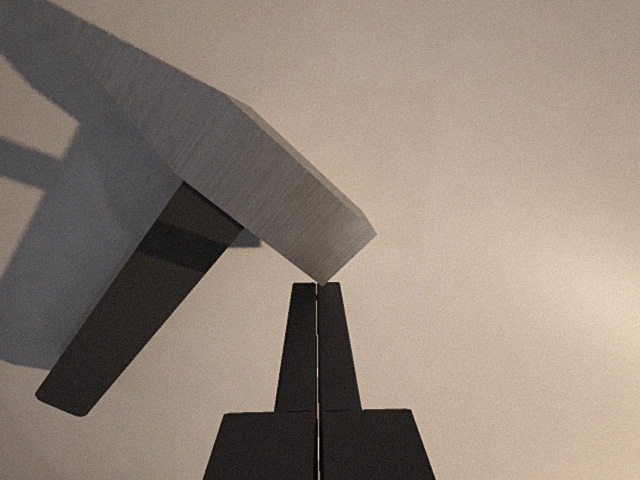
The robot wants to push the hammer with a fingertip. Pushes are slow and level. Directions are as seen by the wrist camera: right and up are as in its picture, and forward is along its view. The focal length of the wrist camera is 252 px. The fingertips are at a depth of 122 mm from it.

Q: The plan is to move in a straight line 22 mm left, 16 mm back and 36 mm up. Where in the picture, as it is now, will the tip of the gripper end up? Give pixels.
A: (263, 208)

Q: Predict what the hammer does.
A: It slides, and turns counterclockwise by about 15° (seen from above).
